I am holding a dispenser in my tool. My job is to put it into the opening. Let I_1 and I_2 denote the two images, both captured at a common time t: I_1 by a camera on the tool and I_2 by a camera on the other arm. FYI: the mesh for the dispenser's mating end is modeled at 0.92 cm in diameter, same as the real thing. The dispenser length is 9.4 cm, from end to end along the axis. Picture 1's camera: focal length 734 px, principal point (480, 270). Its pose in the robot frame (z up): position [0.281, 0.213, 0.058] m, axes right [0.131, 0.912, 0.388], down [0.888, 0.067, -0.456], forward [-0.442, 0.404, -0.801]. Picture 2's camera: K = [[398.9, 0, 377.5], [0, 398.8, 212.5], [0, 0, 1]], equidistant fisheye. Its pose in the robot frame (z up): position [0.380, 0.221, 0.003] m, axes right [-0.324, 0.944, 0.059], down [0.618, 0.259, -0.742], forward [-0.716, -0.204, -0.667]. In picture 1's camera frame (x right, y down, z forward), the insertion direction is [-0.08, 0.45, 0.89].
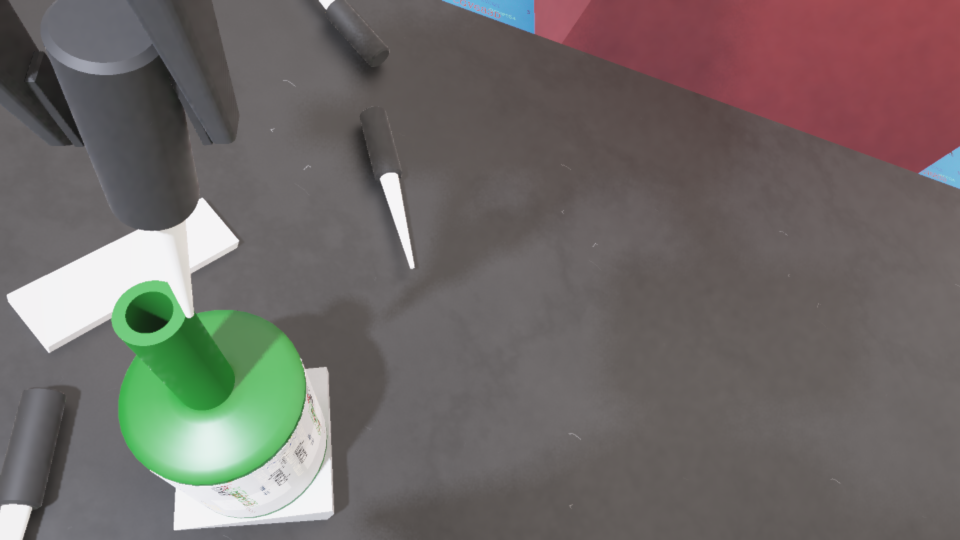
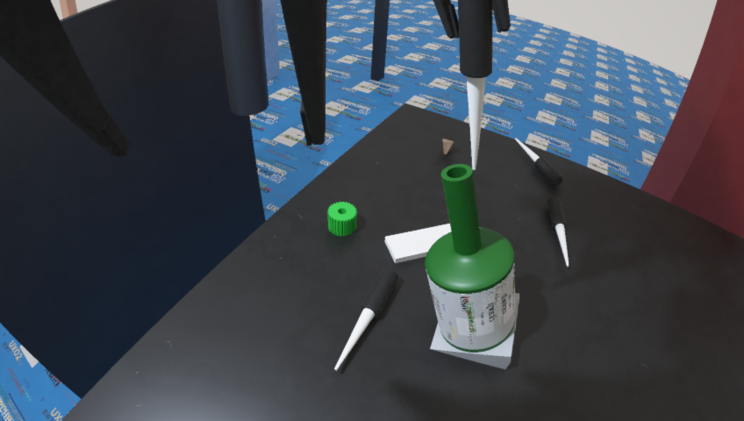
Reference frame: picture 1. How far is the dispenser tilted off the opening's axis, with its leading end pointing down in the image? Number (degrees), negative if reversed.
0
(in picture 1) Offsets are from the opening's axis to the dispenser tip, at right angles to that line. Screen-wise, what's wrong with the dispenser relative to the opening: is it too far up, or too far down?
It's too far down on the screen.
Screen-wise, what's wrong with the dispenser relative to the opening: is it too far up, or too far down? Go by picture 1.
It's too far down on the screen.
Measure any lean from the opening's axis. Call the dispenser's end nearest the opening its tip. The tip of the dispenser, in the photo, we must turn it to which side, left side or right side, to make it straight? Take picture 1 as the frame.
right
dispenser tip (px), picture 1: (189, 313)
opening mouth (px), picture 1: (149, 312)
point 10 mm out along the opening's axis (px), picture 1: (135, 294)
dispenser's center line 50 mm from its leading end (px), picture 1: (157, 204)
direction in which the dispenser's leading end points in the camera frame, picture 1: [-0.23, 0.44, 0.87]
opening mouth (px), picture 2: (456, 172)
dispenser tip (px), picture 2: (474, 168)
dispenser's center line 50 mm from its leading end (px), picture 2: (476, 78)
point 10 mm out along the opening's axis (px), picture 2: (454, 156)
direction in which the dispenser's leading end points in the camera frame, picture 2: [0.11, 0.76, 0.64]
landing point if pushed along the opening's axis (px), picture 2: (475, 175)
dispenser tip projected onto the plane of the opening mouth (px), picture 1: (194, 320)
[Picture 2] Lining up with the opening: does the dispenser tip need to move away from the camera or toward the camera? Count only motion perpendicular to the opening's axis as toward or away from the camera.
away
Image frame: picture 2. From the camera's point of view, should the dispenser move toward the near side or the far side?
Toward the far side.
